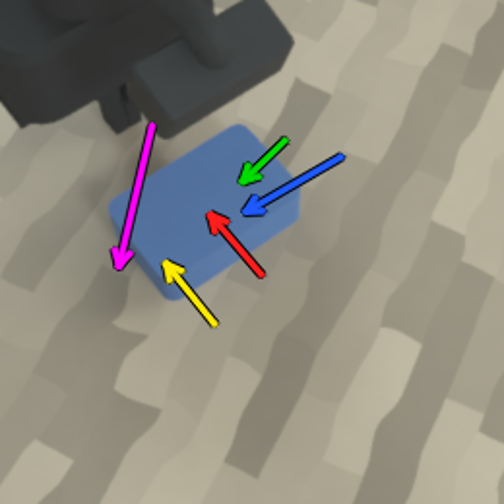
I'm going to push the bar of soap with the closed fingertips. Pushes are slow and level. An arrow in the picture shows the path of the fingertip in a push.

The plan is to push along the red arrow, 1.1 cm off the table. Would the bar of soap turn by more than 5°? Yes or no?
No
